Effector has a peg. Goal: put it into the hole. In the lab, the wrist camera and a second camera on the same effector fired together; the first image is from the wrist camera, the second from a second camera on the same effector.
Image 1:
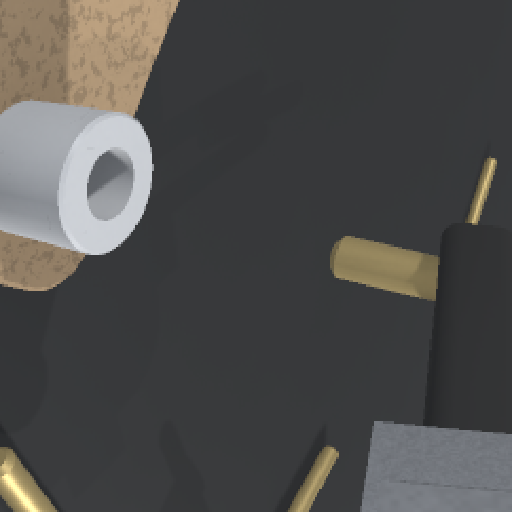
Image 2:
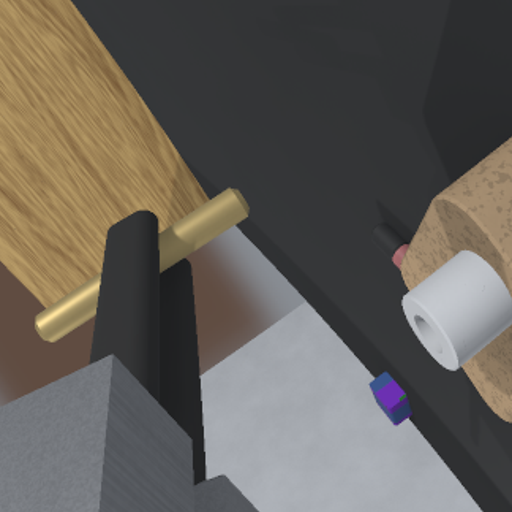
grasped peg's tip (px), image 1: [335, 255]
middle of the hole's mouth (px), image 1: [111, 184]
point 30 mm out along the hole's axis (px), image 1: [367, 242]
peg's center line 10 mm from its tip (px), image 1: [399, 270]
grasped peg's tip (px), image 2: [243, 199]
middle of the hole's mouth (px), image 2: [428, 334]
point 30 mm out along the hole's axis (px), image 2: [286, 437]
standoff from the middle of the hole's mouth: 11.4 mm
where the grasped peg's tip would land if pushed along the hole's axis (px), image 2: [291, 165]
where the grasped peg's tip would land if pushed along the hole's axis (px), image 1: [268, 238]
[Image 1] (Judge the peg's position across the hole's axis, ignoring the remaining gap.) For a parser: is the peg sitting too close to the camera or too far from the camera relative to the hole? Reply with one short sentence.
It is too far from the camera.
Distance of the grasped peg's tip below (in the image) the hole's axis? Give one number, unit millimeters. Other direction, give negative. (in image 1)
2.3
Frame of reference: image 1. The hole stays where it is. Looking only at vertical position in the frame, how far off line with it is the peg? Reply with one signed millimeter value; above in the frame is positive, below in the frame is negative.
-2.3 mm
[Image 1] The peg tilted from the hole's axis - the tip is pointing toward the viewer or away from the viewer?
toward
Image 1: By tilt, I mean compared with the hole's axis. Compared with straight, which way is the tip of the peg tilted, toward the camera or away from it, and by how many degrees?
Toward the camera, 4°
